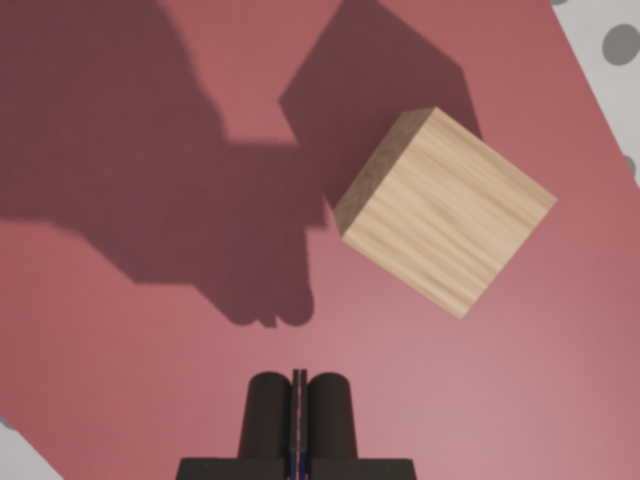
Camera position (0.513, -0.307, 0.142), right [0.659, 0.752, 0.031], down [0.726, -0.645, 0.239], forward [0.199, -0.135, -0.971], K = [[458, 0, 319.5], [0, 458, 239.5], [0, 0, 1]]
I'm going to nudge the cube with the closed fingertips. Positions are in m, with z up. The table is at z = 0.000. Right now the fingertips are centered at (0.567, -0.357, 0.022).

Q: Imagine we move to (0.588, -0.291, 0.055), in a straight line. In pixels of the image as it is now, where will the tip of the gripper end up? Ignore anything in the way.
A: (595, 349)

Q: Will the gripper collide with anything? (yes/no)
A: no
